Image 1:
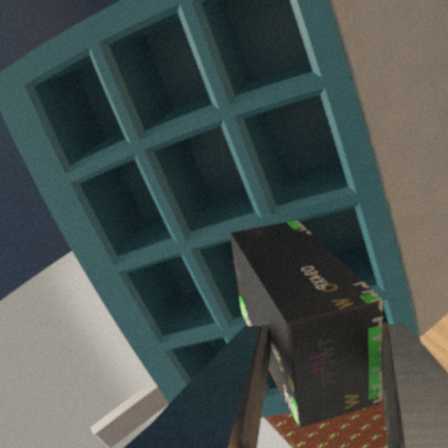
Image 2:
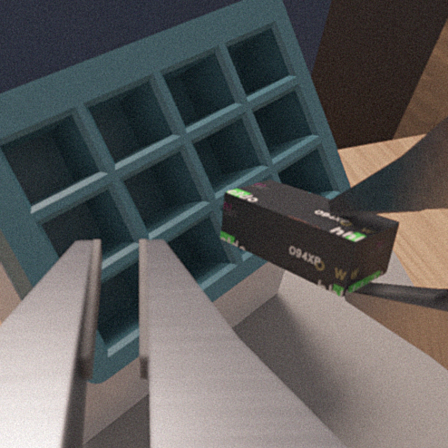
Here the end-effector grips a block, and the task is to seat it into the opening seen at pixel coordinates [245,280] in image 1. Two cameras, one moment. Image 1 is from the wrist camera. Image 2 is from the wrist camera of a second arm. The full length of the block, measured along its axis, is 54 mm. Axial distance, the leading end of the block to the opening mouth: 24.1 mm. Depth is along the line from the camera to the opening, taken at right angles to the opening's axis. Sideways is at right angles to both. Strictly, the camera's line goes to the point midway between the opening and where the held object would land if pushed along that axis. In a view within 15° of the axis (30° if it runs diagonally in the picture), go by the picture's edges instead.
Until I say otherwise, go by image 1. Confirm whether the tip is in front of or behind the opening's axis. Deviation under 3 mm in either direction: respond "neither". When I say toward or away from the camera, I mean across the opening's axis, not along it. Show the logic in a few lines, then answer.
Image 1: tip at [268, 267], opening at [245, 280]
Image 2: tip at [244, 208], opening at [167, 191]
Let g be the gap along the axis, d the offset away from image 1's camera, and s the offset to the right in image 1
s ≈ 5.6 mm
In image 1 it looks -5.6 mm out along the axis: 0.56 g + 0.83 d - 0.02 s = -5.6
In image 2 it looks 29.0 mm out along the axis: 0.52 g - 0.8 d - 0.31 s = 29.0
Solving: g = 24.0 mm, d = -22.8 mm
Answer: in front
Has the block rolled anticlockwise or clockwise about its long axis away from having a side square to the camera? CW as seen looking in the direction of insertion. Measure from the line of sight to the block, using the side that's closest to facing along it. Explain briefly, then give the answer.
Across its tip, its midline runs from [237, 274] to [298, 261]
Square to the camera, that would run from [242, 286] to [294, 249]
So it's rolled about 26° clockwise
Answer: clockwise
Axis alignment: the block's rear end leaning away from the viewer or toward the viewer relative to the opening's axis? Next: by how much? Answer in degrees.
toward, 15°
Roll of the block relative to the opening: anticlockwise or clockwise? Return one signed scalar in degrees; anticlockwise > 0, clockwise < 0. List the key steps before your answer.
Across its tip, its midline runs from [237, 274] to [298, 261]
Matched to the opening, that would run from [239, 281] to [296, 254]
So it's rolled about 15° clockwise
Answer: -15
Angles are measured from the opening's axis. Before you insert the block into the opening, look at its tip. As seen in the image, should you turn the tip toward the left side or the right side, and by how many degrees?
The right side, 20 degrees
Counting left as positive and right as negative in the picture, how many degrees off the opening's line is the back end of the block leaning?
-20°
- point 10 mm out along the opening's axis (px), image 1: [240, 296]
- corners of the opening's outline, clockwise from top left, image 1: [197, 252], [262, 234], [292, 307], [232, 321]
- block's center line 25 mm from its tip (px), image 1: [294, 304]
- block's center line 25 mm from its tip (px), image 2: [296, 228]
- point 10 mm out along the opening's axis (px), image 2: [179, 188]
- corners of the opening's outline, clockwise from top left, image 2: [125, 180], [182, 149], [205, 200], [150, 233]
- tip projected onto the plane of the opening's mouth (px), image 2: [209, 212]
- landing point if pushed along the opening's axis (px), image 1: [278, 230]
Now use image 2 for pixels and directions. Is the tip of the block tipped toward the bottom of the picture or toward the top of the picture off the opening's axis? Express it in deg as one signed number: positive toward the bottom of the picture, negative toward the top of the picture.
-23
